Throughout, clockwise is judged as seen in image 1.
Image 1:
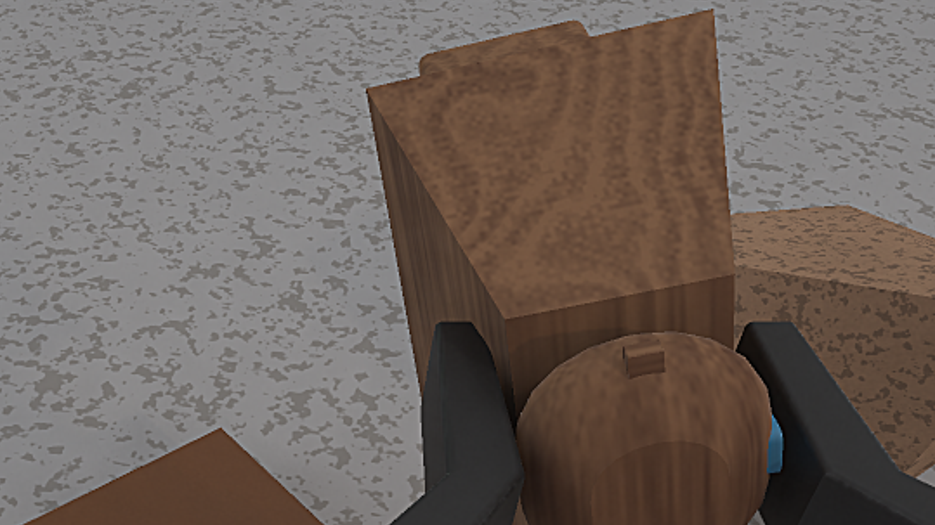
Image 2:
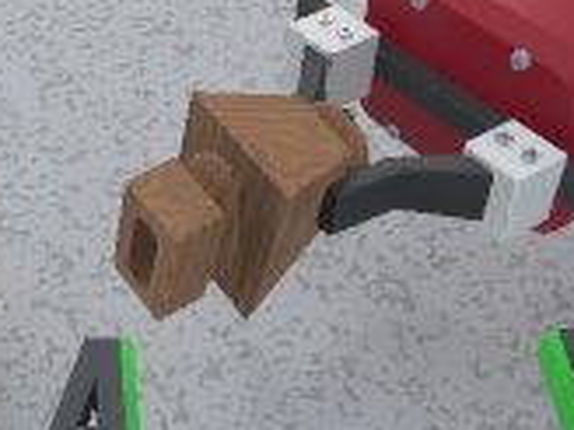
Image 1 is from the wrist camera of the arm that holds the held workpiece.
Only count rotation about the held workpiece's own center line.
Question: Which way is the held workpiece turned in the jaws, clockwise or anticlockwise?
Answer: anticlockwise
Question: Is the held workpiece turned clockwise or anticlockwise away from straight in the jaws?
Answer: anticlockwise
